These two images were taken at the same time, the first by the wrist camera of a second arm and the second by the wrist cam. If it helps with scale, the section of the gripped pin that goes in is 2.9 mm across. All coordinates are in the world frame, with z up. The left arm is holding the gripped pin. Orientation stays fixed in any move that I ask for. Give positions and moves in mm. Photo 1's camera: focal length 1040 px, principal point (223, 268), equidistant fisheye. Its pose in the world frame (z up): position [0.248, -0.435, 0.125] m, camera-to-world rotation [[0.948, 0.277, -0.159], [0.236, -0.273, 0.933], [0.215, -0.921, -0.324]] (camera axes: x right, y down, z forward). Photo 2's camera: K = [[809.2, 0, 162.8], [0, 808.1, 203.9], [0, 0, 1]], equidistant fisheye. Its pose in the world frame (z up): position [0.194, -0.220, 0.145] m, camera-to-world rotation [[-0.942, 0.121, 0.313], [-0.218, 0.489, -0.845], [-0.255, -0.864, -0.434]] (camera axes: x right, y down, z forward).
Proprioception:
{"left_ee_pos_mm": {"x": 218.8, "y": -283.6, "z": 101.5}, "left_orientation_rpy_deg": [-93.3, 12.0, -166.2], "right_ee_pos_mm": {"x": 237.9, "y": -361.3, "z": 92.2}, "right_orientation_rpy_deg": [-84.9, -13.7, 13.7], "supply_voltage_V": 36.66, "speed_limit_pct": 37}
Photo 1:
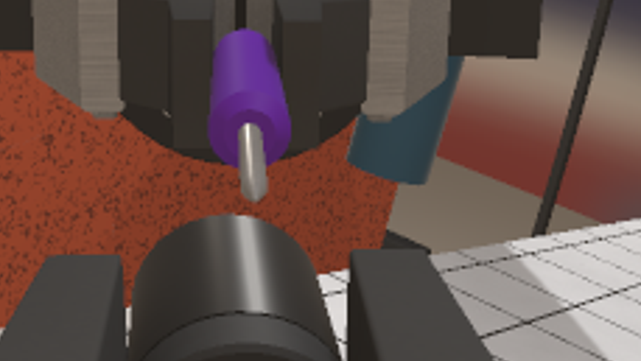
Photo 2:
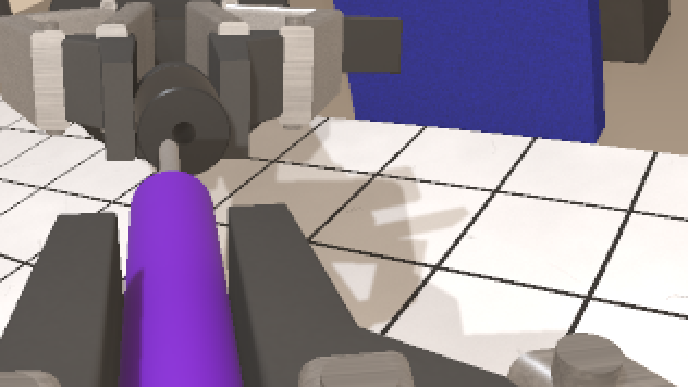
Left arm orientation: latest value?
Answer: [-93.3, 12.0, -166.2]

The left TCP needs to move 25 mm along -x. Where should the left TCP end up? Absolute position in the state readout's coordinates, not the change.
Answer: {"x": 193.8, "y": -283.6, "z": 101.5}

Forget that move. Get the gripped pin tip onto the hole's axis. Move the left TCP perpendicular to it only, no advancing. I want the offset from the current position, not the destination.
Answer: {"x": -2.8, "y": -0.6, "z": -4.3}
